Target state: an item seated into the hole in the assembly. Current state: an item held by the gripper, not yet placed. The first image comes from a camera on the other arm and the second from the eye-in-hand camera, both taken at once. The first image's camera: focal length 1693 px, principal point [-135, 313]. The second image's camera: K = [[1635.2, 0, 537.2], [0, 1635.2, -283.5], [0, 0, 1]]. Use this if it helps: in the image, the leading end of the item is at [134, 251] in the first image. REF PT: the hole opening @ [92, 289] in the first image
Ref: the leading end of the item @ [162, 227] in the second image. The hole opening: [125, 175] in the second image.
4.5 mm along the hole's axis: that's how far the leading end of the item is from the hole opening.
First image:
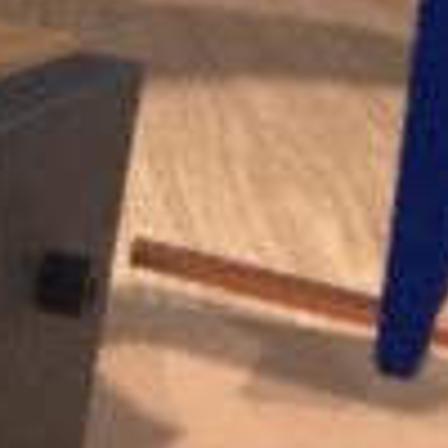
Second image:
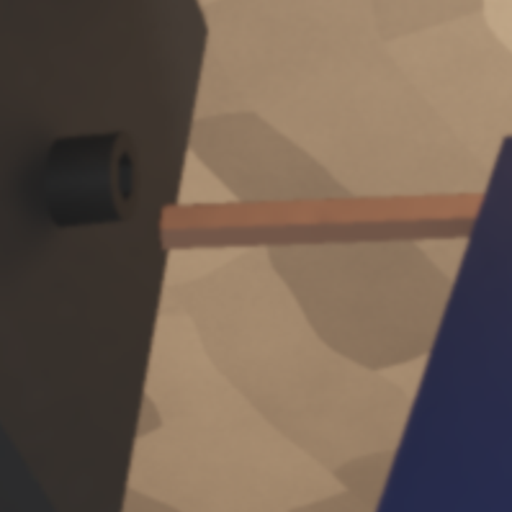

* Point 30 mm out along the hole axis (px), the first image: [334, 345]
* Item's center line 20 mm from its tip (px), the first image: [293, 291]
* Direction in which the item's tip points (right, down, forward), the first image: [-0.86, -0.25, 0.44]
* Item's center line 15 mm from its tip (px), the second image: [330, 220]
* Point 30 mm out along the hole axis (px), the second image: [446, 143]
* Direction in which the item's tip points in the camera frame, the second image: [-1.00, 0.04, -0.01]
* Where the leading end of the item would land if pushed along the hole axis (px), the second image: [113, 232]
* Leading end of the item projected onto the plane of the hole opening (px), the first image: [99, 243]
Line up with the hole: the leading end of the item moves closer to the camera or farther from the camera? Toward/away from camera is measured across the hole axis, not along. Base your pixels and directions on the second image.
Farther
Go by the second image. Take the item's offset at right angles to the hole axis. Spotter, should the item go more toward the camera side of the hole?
No
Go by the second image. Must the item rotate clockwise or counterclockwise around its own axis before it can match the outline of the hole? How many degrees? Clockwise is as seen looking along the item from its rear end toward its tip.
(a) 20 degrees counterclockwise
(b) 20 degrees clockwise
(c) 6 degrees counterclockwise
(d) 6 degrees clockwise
a
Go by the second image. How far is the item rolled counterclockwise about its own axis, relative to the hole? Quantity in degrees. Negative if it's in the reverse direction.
-20
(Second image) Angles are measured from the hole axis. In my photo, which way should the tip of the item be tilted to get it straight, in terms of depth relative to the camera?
Away from the camera
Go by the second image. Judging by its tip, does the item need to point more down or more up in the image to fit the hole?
down
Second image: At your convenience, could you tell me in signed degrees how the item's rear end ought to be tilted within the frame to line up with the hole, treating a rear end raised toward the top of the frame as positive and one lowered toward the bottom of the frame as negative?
+3°
